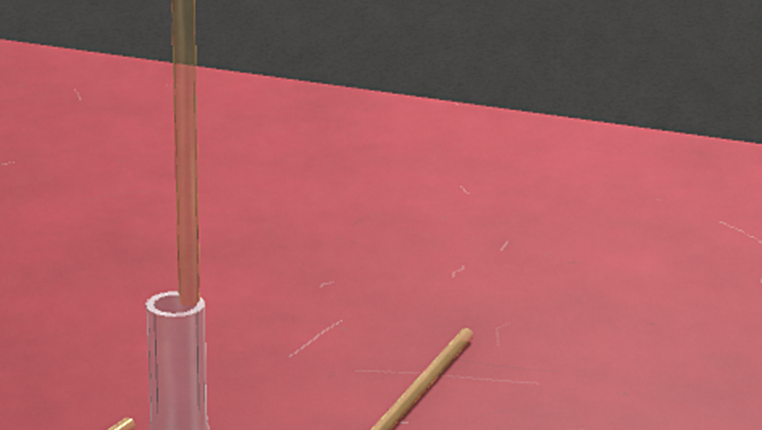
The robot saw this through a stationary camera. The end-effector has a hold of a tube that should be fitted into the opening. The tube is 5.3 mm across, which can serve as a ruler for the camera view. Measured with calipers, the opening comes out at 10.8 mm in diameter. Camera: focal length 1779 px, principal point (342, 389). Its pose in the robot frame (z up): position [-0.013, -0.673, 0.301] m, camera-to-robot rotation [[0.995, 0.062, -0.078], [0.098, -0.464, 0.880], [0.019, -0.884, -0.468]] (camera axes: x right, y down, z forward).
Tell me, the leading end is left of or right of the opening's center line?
right

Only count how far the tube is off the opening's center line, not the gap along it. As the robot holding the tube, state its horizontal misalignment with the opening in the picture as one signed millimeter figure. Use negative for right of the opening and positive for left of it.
-3 mm

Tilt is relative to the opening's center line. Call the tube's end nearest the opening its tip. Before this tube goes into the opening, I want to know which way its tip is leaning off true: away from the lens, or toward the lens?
Away from the lens

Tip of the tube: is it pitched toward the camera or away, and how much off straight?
Away, 5°

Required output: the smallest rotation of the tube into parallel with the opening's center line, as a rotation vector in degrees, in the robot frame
[-5, -1, 0]

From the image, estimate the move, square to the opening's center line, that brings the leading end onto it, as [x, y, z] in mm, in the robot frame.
[-4.2, 3.7, 0.0]

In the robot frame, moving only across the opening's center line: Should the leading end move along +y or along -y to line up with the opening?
+y

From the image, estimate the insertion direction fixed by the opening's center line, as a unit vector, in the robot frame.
[0.00, 0.00, -1.00]

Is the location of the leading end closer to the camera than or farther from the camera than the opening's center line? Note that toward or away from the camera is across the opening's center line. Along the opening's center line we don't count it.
closer
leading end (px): (189, 300)
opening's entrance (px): (175, 303)
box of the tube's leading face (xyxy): [178, 295, 199, 305]
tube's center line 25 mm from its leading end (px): (187, 209)
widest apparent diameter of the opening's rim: 43 px
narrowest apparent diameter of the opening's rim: 18 px
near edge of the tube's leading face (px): (189, 305)
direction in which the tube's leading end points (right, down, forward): [-0.03, 0.84, 0.55]
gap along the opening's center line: 3 mm
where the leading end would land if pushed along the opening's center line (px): (189, 311)
